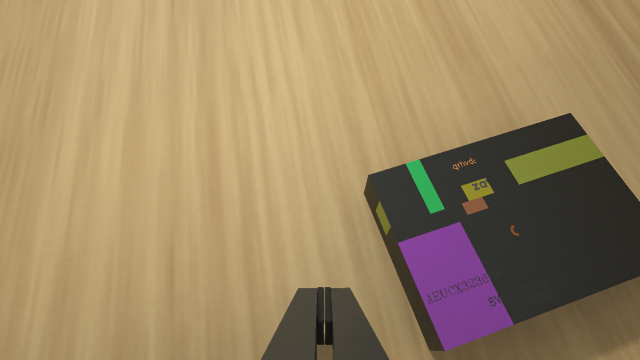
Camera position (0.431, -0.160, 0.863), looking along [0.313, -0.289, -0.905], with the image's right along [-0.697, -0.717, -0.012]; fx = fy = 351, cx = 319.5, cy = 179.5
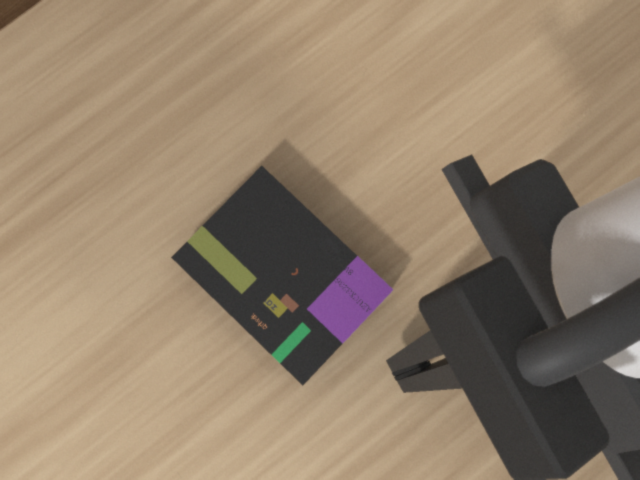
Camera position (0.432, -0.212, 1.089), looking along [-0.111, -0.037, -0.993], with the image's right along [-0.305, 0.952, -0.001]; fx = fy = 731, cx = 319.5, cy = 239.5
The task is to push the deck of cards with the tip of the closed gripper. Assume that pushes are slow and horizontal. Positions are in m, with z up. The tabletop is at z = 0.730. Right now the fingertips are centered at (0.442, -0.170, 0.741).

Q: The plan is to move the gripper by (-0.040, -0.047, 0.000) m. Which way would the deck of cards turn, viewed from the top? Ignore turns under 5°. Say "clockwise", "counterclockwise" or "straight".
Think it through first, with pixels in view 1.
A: The push goes from (324, 297) to (506, 283).
In view 1, it goes mostly right.
The center of mass is at (505, 222).
The push's line passes below the center of mass.
Pushing right, below the center of mass, turns it counterclockwise.
Answer: counterclockwise
